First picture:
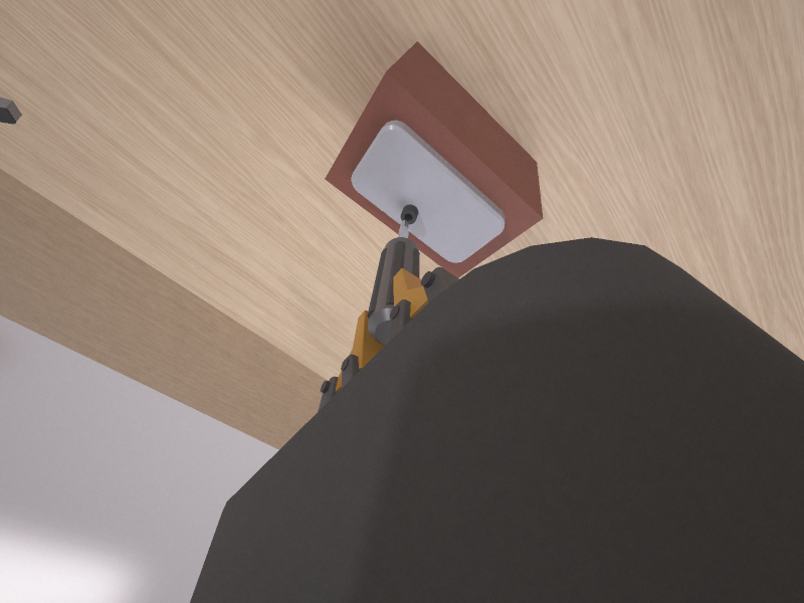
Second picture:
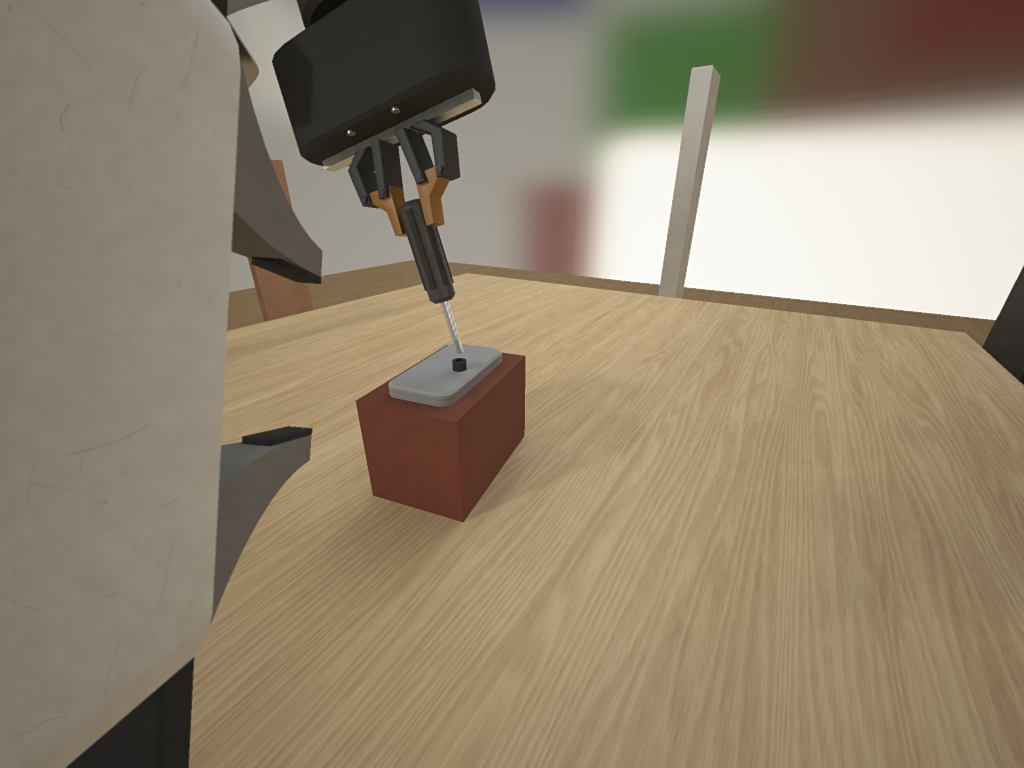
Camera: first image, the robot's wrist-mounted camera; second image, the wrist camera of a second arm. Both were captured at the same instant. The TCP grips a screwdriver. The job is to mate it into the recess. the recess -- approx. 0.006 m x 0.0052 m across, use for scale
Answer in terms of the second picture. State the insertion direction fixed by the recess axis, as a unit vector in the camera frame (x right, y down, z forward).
[0.00, 0.90, 0.43]
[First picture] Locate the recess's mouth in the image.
[408, 217]
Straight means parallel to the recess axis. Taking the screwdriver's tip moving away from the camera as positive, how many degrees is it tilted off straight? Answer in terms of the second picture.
-9°
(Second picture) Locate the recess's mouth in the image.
[459, 360]
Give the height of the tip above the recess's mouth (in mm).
6 mm
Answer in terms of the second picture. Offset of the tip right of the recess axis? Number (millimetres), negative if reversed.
+1
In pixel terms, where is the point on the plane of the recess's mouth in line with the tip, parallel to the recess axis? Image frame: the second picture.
[460, 360]
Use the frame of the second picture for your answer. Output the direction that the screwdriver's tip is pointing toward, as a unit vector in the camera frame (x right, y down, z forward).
[0.26, 0.92, 0.31]
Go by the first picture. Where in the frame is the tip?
[404, 224]
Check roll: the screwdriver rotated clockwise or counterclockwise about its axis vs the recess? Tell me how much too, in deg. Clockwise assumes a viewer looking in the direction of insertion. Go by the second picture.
Can't tell exactly from this view: probably between 25° clockwise and 5° counterclockwise. I'd look again from closer, or from another side.
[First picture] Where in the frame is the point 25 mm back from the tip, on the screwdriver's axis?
[402, 241]
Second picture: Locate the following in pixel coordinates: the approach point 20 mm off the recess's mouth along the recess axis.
[457, 333]
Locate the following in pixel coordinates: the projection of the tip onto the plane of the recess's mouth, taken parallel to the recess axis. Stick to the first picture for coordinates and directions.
[406, 218]
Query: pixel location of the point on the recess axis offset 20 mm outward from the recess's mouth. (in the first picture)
[401, 236]
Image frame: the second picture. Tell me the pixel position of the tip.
[460, 352]
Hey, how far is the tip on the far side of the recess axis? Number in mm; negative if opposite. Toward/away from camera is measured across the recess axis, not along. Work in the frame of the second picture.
-1
